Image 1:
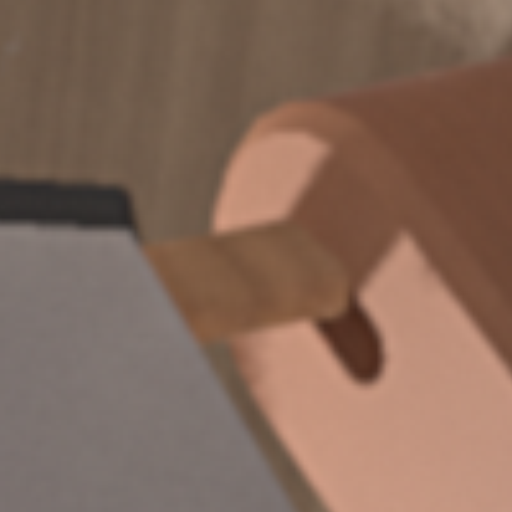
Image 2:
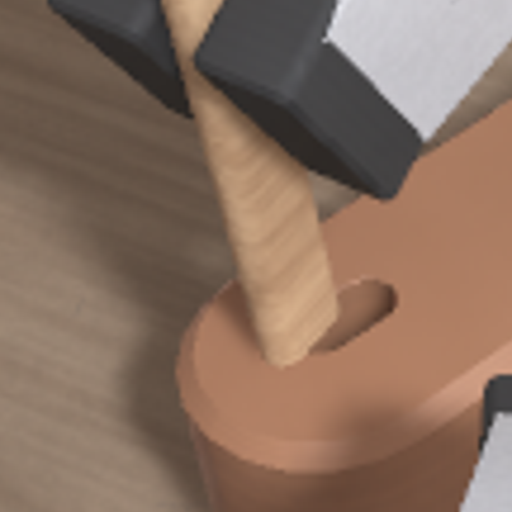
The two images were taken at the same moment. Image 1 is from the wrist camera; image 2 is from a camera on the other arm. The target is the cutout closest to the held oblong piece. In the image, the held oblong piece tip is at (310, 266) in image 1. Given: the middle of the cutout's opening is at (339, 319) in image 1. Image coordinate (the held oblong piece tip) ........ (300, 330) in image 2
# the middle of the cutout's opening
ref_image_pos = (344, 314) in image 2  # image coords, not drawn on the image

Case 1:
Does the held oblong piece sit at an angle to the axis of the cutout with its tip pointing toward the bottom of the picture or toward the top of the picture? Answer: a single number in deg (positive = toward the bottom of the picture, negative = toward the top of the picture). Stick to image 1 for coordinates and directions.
2
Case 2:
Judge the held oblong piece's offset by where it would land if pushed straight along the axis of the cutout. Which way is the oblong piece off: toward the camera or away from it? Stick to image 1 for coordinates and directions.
Away from the camera, 1.1 mm.
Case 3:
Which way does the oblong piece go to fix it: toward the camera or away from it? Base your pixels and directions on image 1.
Toward the camera, 1.1 mm.
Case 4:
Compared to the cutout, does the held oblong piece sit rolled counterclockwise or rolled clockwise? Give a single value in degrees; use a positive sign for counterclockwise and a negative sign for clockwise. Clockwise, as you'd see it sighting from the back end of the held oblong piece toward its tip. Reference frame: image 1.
16
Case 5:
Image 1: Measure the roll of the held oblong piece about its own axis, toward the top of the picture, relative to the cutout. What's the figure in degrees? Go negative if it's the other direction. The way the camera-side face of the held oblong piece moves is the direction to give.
16
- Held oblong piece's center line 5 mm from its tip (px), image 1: (238, 281)
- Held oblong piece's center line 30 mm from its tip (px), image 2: (218, 14)
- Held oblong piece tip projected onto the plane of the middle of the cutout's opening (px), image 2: (300, 332)
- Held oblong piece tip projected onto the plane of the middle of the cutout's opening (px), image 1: (314, 265)
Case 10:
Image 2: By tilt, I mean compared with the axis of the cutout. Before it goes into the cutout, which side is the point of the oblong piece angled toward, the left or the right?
It's angled toward the right.
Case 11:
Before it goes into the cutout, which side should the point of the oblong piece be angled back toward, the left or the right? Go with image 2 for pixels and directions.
It should be angled back toward the left.
